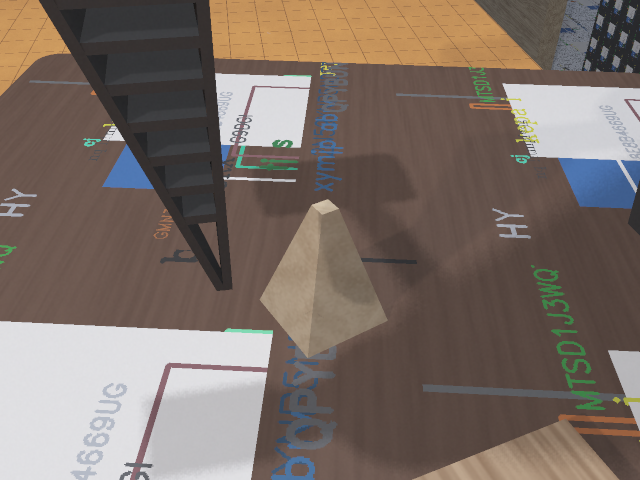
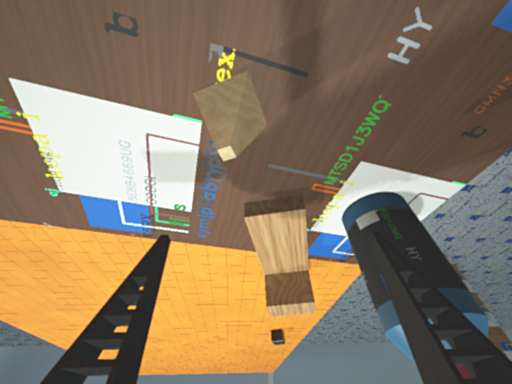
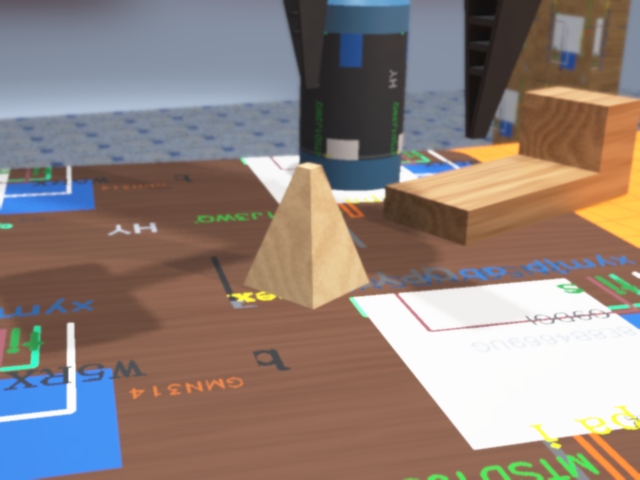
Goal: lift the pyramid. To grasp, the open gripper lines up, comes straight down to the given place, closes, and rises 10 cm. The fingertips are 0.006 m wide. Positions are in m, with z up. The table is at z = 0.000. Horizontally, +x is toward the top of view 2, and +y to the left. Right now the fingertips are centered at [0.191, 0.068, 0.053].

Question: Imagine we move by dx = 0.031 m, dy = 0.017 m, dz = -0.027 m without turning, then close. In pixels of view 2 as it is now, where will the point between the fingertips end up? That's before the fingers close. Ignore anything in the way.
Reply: [235, 153]

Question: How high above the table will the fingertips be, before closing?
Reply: 0.026 m

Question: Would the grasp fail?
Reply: Yes.

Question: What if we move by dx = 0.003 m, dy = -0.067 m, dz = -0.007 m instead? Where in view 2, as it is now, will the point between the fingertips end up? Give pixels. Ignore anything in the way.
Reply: [400, 218]

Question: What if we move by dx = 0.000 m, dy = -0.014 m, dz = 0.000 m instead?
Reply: [298, 235]

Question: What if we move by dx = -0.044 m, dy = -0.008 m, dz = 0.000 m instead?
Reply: [279, 276]

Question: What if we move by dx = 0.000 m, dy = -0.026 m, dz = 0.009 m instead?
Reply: [328, 251]

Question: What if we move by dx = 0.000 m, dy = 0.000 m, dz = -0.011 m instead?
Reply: [269, 218]

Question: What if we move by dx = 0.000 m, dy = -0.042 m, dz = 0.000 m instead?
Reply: [354, 234]

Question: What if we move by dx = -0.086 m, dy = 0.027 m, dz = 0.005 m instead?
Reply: [229, 309]
